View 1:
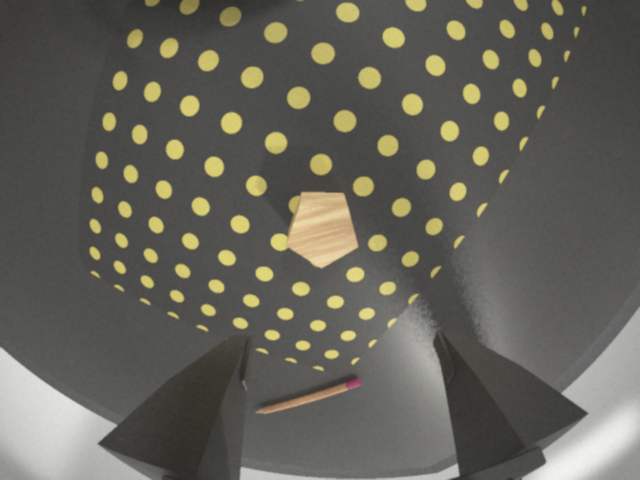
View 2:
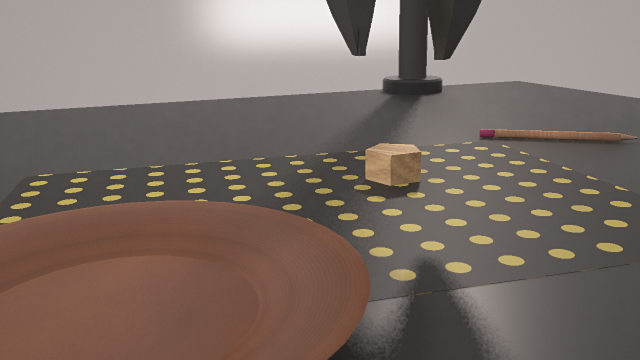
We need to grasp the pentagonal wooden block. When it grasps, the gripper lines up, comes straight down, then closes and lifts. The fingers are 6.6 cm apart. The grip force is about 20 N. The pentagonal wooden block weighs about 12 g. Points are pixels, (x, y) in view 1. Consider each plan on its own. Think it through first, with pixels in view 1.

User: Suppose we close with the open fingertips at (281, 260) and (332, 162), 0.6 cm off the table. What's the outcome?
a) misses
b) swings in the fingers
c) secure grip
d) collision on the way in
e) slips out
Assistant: Way in: clear.
The fingers overlap it by 1.5 cm from their tips.
Width at the pads: 2.9 cm
Once gripped, the pads press on it about 20° from head-on.
Weight: about 12 g
Center of mass: (322, 226), 1.1 cm horizontally from the middle of where it's gripped
The pads can hold that.
Answer: c

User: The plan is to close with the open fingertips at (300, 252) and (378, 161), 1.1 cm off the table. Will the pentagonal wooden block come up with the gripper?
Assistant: Way in: clear.
The fingers overlap it by 1.0 cm from their tips.
Width at the pads: 3.5 cm
Once gripped, the pads press on it head-on.
Weight: about 12 g
Center of mass: (322, 226), 0.3 cm horizontally from the middle of where it's gripped
The pads can hold that.
Answer: Yes

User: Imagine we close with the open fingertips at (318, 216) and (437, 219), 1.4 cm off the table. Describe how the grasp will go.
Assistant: Way in: a finger hits the pentagonal wooden block at (316, 227).
Answer: A finger hits the pentagonal wooden block on the way in.

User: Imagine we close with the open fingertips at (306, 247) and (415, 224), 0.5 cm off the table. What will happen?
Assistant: Way in: a finger hits the pentagonal wooden block at (302, 256).
Answer: A finger hits the pentagonal wooden block on the way in.

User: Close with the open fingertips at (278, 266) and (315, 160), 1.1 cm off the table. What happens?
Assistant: Way in: clear.
The fingers overlap it by 1.0 cm from their tips.
Width at the pads: 2.5 cm
Once gripped, the pads press on it about 20° from head-on.
Weight: about 12 g
Center of mass: (322, 226), 1.5 cm horizontally from the middle of where it's gripped
The pads can hold that.
Answer: It's held firmly, and lifts cleanly.

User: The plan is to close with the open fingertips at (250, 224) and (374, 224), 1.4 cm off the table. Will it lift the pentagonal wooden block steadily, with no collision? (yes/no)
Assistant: Way in: clear.
The fingers overlap it by 0.6 cm from their tips.
Width at the pads: 3.3 cm
Once gripped, the pads press on it about 20° from head-on.
Weight: about 12 g
Center of mass: (322, 226), 0.3 cm horizontally from the middle of where it's gripped
The pads can hold that.
Answer: yes

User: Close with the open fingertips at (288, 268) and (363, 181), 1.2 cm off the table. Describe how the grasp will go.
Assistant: Way in: clear.
The fingers overlap it by 0.9 cm from their tips.
Width at the pads: 3.5 cm
Once gripped, the pads press on it head-on.
Weight: about 12 g
Center of mass: (322, 226), 0.3 cm horizontally from the middle of where it's gripped
The pads can hold that.
Answer: It's held firmly, and lifts cleanly.

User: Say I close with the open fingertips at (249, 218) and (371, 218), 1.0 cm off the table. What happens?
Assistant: Way in: clear.
The fingers overlap it by 1.1 cm from their tips.
Width at the pads: 3.2 cm
Once gripped, the pads press on it about 20° from head-on.
Weight: about 12 g
Center of mass: (322, 226), 0.5 cm horizontally from the middle of where it's gripped
The pads can hold that.
Answer: It's held firmly, and lifts cleanly.
